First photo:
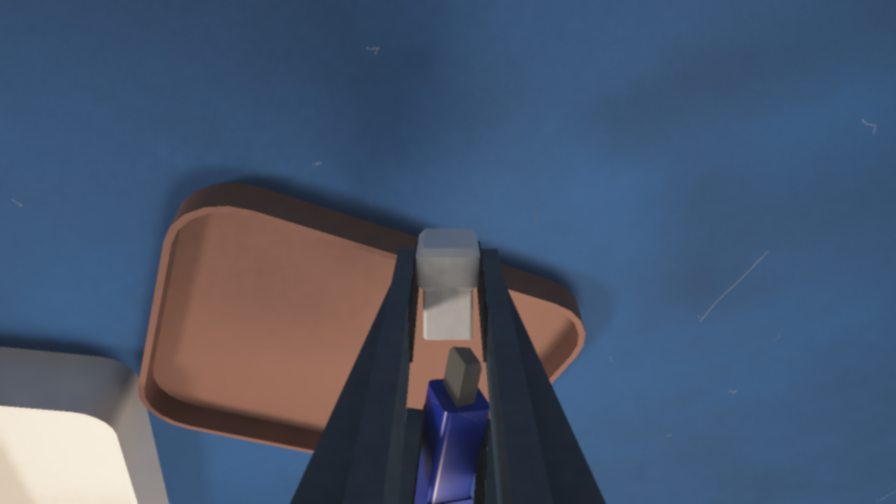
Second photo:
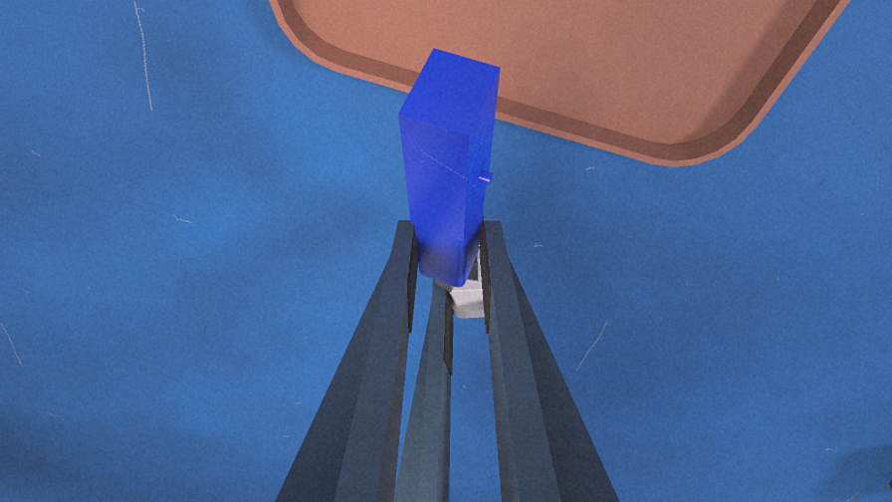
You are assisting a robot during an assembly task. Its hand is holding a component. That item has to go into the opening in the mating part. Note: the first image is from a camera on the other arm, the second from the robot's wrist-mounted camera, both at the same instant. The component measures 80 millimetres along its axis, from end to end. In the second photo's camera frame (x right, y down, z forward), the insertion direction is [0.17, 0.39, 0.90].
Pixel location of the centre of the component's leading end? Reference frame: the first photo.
[467, 355]
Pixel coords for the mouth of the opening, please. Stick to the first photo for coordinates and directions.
[447, 325]
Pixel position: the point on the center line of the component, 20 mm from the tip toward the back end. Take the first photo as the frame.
[453, 418]
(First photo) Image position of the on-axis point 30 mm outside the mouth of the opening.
[447, 423]
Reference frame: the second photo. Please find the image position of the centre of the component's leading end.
[449, 276]
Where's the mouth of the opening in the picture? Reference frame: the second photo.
[468, 263]
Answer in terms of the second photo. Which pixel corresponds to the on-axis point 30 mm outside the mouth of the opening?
[452, 220]
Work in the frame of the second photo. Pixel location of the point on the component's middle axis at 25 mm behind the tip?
[449, 236]
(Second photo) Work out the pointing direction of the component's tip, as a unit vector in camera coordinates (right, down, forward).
[0.00, 0.44, 0.90]
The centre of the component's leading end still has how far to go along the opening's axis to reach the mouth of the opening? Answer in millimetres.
5.6 mm
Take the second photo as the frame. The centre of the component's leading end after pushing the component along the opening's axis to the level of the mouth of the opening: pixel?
[452, 282]
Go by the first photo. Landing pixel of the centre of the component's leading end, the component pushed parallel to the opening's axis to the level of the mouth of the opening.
[467, 335]
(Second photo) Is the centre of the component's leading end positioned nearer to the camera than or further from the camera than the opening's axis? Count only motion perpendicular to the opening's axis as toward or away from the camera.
nearer
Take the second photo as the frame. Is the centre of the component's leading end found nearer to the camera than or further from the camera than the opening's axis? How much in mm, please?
3.9 mm nearer
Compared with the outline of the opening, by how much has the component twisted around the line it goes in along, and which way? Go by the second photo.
Clockwise, 20.9°.
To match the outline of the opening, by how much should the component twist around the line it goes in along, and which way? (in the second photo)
Anticlockwise, 20.9°.
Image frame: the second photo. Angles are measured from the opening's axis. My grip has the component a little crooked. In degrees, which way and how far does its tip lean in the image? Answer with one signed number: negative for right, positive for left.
9.9°
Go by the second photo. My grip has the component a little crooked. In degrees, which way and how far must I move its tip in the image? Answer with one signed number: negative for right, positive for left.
-9.9°
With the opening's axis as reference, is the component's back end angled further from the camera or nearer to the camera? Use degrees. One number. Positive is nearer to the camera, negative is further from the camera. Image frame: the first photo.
-2.8
